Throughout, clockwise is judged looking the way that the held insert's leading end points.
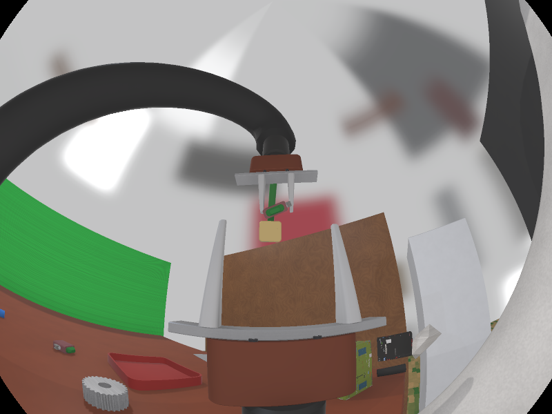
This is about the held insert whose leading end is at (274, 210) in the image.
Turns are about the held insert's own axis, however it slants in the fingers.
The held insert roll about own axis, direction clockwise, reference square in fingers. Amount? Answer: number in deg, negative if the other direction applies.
20
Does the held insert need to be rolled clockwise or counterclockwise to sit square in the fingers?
Counterclockwise
